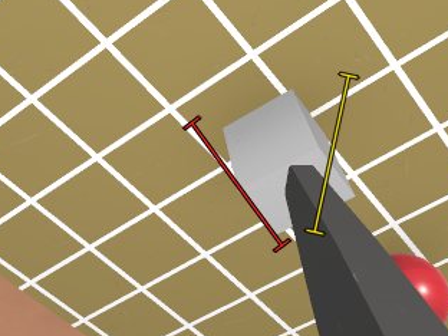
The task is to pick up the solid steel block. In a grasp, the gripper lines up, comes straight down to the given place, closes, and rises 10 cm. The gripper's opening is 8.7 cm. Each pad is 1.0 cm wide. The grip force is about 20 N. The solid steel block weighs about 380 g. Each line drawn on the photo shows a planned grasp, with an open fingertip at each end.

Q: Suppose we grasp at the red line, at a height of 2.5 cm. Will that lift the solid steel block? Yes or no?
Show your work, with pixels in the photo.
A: Open fingertips: [191, 123] and [282, 245]
Way in: clear.
The fingers overlap it by 1.7 cm from their tips.
Width at the pads: 3.1 cm
Once gripped, the pads press on it head-on.
Weight: about 380 g
Center of mass: [284, 159], 2.0 cm horizontally from the middle of where it's gripped
The pads can hold that.
Answer: Yes
